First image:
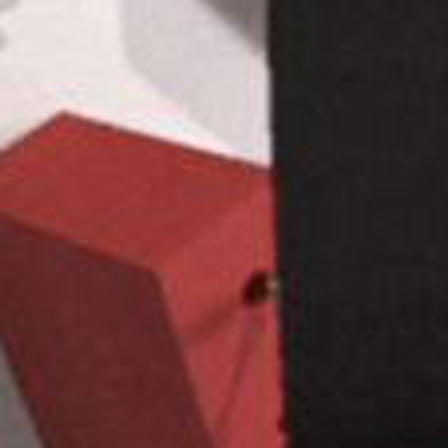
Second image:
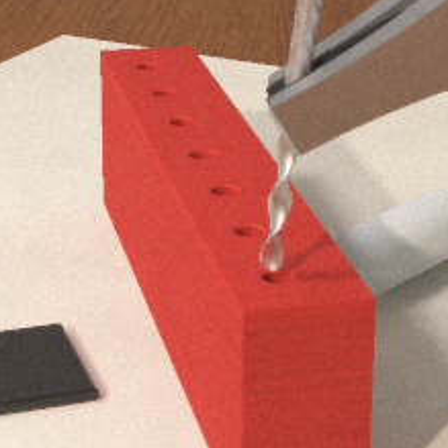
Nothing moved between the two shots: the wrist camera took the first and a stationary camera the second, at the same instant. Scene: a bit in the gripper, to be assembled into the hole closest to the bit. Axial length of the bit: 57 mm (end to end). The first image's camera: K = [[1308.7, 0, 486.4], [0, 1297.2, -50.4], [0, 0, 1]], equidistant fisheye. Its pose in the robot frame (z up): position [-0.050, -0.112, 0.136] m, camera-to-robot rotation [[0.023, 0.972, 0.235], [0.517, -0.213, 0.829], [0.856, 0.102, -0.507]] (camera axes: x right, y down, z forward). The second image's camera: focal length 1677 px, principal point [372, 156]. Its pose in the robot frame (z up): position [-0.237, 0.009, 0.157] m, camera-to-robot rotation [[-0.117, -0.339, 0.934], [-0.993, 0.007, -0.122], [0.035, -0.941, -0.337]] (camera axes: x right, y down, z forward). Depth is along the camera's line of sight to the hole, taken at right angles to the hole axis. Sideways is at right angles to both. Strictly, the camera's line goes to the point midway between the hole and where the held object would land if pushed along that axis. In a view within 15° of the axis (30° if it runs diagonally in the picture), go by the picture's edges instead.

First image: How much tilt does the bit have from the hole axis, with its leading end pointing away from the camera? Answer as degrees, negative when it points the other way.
6

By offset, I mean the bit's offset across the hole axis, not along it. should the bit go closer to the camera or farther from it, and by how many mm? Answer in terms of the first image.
closer to the camera, 1.0 mm

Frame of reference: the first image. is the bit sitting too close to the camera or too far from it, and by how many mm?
too far from the camera, 1.0 mm
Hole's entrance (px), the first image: [257, 293]
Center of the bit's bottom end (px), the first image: [277, 288]
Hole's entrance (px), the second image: [278, 276]
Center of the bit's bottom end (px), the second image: [269, 267]
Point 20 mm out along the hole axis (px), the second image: [280, 166]
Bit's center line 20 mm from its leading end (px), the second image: [286, 157]
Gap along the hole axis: 2.0 mm
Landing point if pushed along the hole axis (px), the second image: [269, 277]
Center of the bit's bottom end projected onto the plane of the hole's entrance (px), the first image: [265, 284]
